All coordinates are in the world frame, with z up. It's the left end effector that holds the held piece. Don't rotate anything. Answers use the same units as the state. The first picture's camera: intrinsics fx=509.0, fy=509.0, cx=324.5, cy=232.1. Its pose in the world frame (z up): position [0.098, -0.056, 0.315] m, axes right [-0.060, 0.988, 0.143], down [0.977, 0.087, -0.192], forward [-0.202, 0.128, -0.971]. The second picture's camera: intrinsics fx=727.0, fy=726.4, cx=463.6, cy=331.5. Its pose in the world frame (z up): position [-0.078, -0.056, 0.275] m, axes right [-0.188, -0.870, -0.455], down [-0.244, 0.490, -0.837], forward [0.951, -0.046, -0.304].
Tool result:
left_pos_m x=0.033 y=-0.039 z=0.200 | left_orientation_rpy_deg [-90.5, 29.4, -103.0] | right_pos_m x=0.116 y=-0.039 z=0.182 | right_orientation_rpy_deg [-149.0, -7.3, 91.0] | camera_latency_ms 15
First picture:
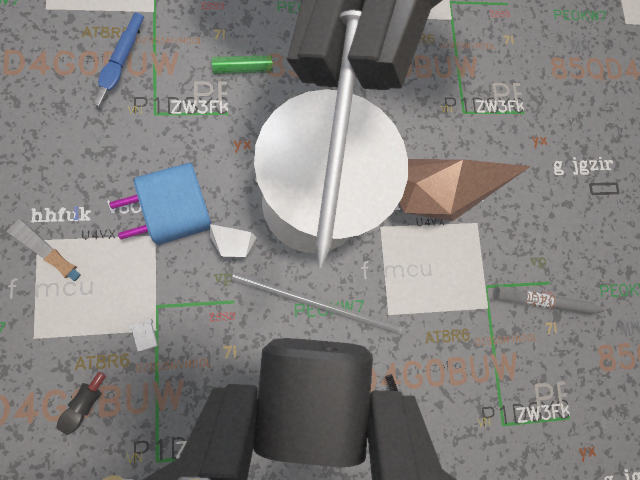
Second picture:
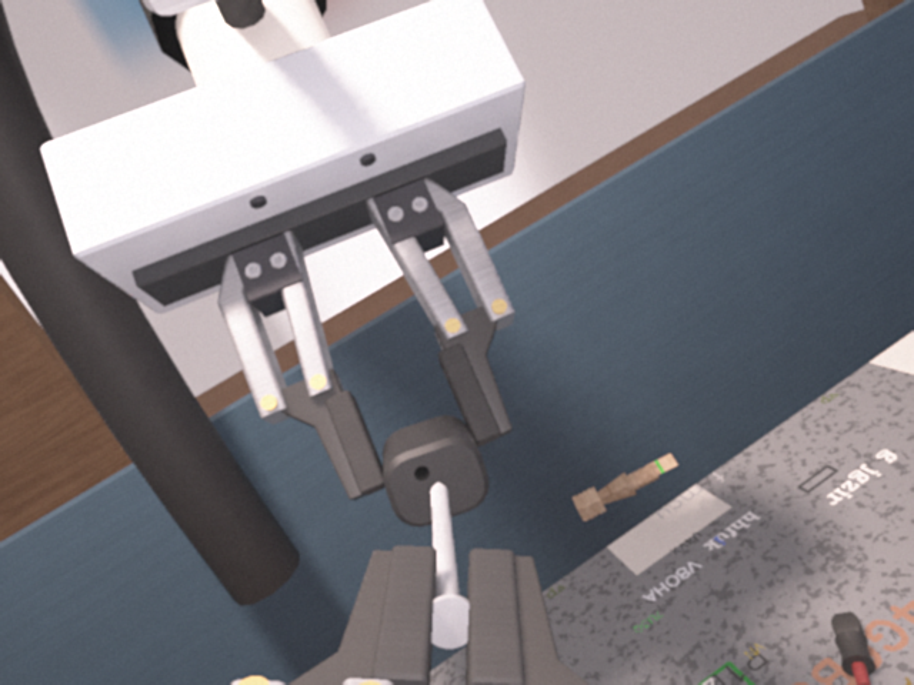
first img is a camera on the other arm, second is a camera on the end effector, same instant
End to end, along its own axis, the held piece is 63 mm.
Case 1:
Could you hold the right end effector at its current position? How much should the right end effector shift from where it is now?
x=0.000 y=0.000 z=0.000
